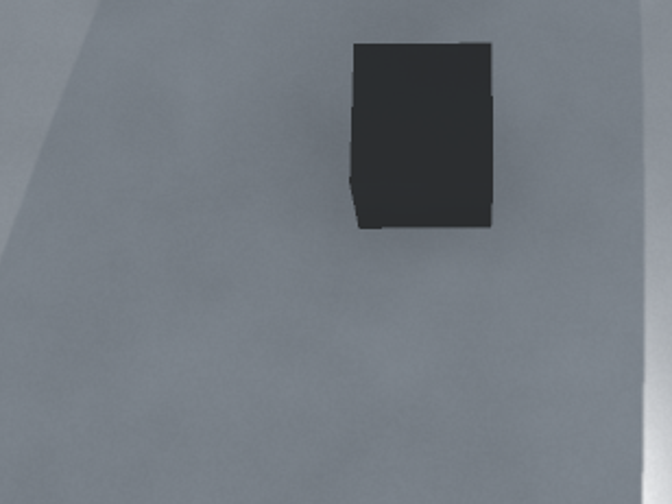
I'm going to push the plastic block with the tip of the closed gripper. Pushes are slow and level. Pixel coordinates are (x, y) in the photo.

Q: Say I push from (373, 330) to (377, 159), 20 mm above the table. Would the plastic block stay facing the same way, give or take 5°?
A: No

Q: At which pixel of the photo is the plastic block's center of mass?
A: (423, 137)

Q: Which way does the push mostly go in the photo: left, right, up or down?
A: up
